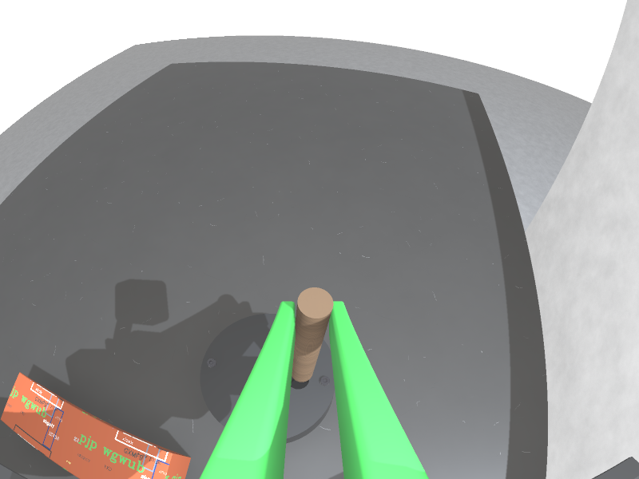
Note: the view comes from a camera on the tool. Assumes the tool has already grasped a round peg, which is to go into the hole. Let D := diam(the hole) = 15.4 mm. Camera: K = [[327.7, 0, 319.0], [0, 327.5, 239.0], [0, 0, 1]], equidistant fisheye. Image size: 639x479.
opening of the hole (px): (298, 378)
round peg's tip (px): (301, 371)
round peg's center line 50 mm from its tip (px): (307, 341)
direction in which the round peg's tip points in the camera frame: [-0.11, 0.65, 0.75]
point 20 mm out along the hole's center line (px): (296, 369)
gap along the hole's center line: 18.5 mm
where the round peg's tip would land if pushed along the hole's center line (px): (302, 379)
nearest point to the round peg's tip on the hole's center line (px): (297, 370)
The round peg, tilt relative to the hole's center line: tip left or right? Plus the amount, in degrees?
left, 5°
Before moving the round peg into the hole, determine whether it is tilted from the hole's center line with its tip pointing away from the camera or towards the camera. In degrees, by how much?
away, 1°
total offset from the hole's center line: 3.0 mm
